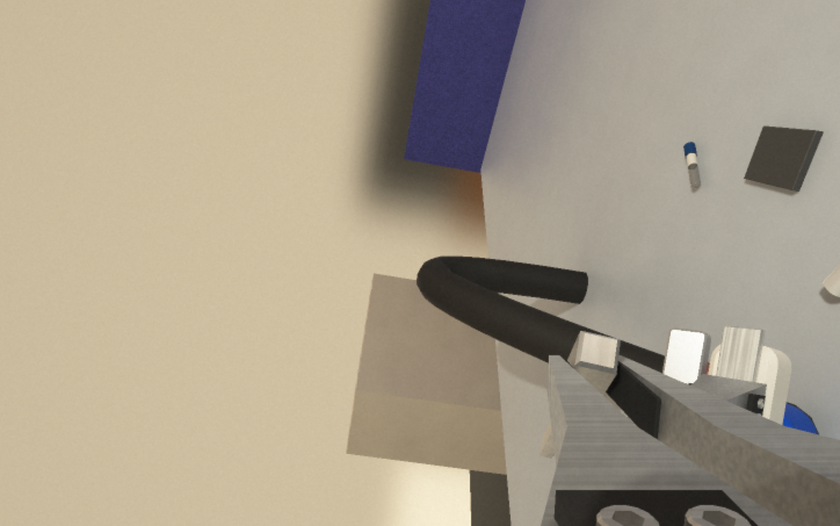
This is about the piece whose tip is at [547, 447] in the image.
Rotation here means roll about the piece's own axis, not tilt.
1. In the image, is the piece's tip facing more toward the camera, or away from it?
Away
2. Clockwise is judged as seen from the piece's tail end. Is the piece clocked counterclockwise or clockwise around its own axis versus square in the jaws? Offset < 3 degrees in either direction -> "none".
Clockwise
